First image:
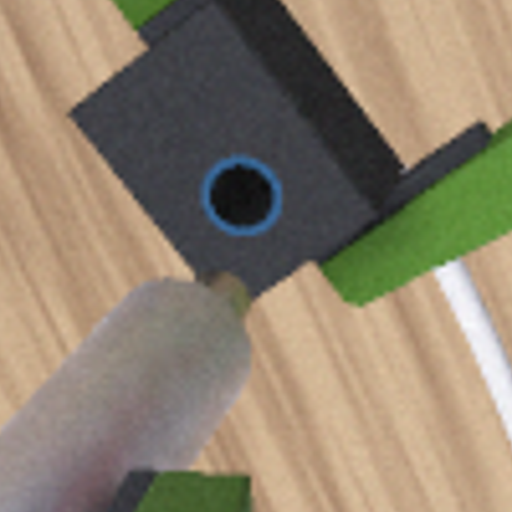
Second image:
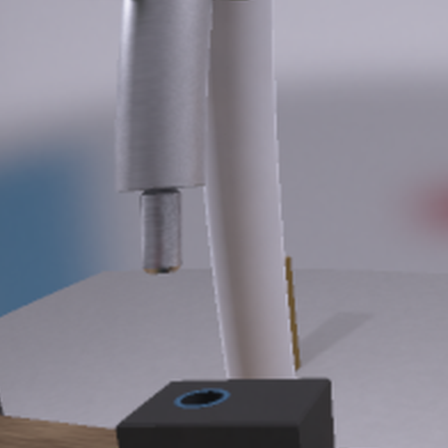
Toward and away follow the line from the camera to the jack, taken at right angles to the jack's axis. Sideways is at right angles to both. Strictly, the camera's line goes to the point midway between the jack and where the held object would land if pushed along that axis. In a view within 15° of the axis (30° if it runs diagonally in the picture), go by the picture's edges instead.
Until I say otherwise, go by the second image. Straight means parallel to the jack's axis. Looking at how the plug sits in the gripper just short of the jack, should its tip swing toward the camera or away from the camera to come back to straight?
Its tip should swing 2° away from the camera.
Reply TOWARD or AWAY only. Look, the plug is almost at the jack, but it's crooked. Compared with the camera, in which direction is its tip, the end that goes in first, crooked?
TOWARD
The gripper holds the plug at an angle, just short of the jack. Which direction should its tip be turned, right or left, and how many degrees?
Right, 3 degrees
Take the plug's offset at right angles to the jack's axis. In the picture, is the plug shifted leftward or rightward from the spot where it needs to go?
It's shifted leftward.
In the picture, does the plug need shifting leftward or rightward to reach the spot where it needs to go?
It needs shifting rightward.
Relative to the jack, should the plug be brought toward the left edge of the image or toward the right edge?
It should be brought toward the right edge.
